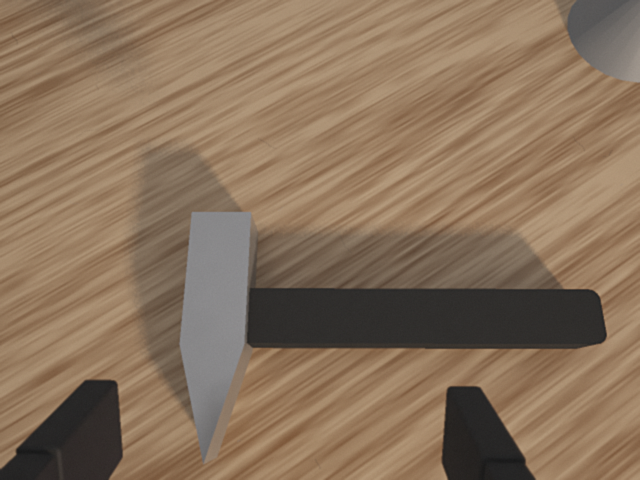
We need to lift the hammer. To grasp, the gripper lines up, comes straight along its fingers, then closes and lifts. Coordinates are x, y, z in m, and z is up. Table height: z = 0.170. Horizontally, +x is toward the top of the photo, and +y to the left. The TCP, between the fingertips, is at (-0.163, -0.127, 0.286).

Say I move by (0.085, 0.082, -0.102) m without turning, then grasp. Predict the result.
A finger hits the hammer on the way in.

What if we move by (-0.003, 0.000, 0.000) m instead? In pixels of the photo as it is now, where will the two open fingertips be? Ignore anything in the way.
(119, 433) and (444, 439)

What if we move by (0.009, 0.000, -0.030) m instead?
(160, 386) and (419, 391)

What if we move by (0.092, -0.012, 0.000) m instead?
(194, 117) and (457, 121)
